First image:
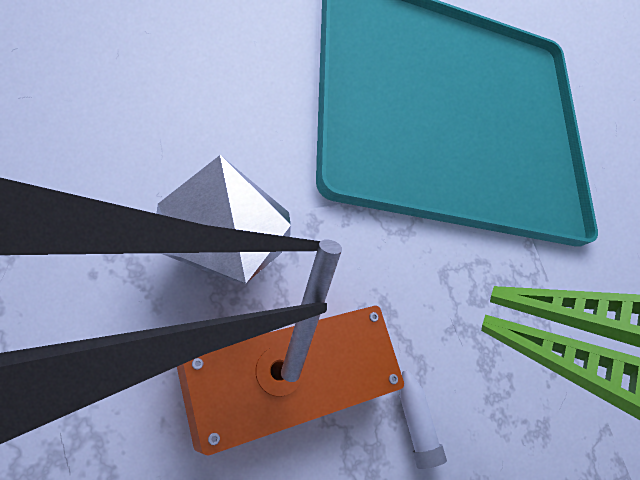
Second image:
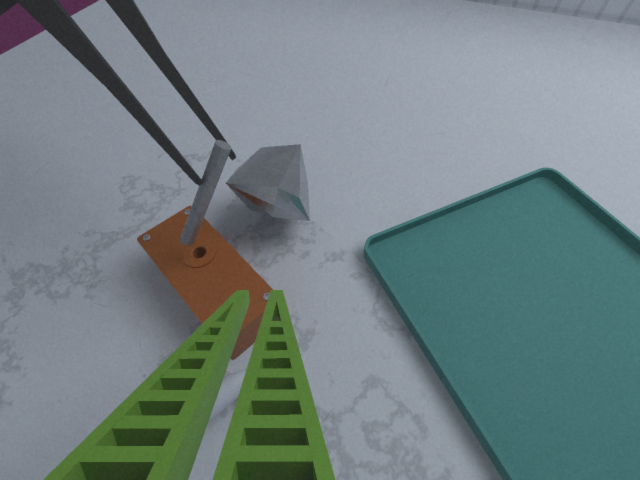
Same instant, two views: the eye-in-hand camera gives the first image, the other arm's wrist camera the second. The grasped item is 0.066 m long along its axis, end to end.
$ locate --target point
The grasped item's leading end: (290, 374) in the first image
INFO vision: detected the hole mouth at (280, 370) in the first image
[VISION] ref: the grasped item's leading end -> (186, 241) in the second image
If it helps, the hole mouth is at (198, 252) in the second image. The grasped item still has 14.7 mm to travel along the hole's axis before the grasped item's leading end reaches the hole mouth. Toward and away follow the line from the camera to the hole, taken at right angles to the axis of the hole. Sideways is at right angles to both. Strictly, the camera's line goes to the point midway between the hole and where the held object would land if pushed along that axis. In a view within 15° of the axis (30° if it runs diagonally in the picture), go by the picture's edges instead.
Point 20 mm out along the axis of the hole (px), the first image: (293, 366)
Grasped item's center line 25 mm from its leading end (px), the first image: (303, 331)
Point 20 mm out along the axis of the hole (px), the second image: (188, 233)
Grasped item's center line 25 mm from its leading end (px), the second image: (199, 208)
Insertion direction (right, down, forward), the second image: [0.01, 0.57, 0.82]
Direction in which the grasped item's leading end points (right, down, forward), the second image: [-0.47, 0.71, 0.52]
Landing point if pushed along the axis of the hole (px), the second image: (194, 254)
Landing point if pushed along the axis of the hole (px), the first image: (280, 377)
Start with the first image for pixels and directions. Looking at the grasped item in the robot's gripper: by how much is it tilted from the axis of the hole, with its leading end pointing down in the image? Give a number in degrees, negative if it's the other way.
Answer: 33
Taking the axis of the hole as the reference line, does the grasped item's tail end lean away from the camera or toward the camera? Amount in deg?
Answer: 10° away
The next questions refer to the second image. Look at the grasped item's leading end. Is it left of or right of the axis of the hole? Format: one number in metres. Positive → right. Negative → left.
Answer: -0.0027
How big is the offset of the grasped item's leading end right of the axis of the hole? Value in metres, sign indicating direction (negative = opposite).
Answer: -0.0027
